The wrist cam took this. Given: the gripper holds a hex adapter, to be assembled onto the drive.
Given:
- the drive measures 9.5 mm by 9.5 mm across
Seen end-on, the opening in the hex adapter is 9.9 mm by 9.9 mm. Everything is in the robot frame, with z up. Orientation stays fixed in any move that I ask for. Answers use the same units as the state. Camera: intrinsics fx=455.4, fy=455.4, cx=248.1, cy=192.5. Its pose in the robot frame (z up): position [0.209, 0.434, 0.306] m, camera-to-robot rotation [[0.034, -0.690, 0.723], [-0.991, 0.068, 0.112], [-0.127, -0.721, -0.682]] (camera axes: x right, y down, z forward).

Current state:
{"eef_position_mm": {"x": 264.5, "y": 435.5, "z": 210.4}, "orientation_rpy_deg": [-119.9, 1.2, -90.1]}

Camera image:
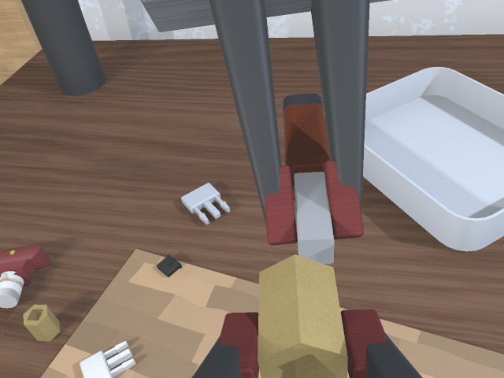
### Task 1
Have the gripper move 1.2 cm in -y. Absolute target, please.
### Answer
{"x": 264.5, "y": 423.5, "z": 210.4}

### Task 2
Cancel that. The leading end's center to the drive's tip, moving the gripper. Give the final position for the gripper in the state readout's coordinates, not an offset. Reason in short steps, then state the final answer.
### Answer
Now at {"x": 264.5, "y": 435.5, "z": 210.4}
Move by {"x": 11.3, "y": -5.4, "z": -2.2}
x: 264.5 + 11.3 = 275.8
y: 435.5 - 5.4 = 430.1
z: 210.4 - 2.2 = 208.2
=> {"x": 275.8, "y": 430.1, "z": 208.2}

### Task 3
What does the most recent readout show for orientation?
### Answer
[-119.9, 1.2, -90.1]
